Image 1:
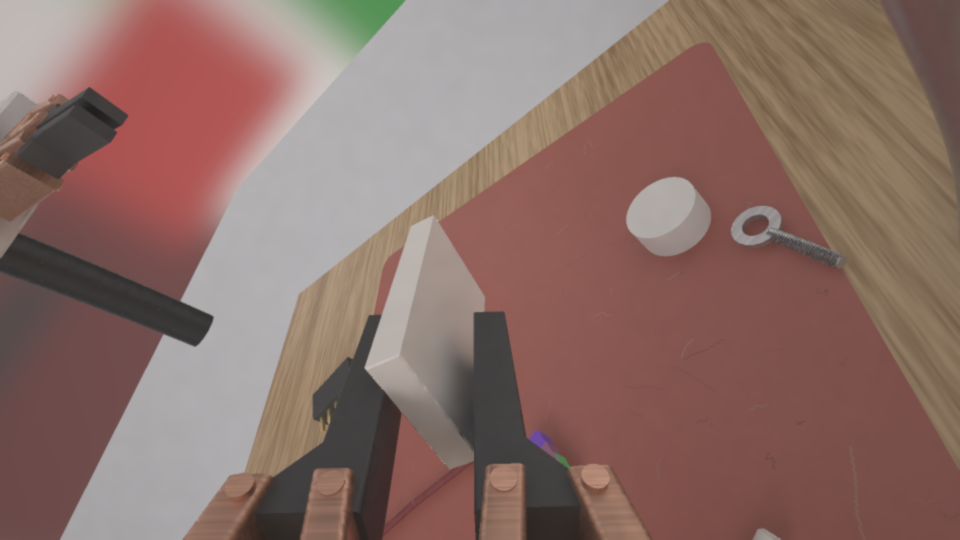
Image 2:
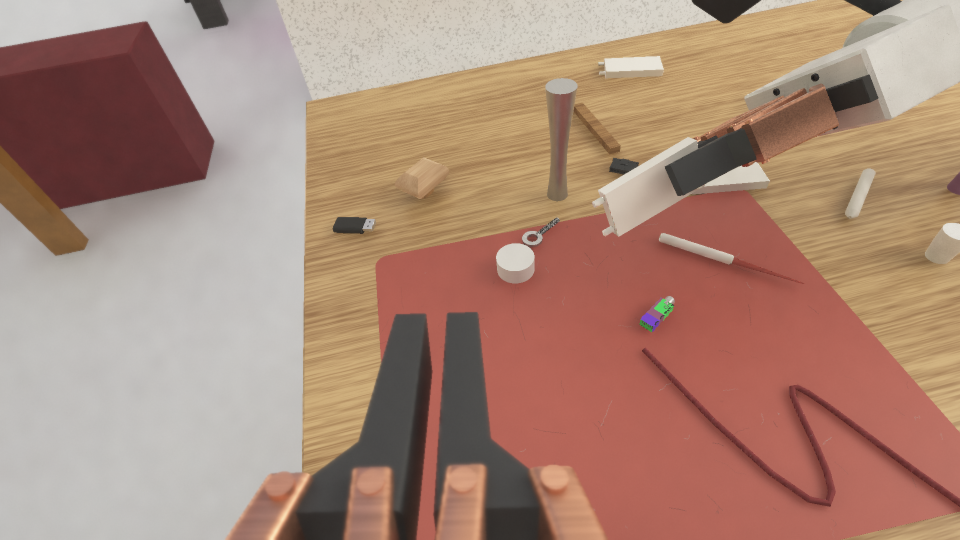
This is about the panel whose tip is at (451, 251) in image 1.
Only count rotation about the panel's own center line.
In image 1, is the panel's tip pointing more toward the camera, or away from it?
Away
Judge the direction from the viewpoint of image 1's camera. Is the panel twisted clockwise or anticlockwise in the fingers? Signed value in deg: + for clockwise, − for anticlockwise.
-26
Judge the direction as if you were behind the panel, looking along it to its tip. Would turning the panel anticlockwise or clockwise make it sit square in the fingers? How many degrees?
26° clockwise
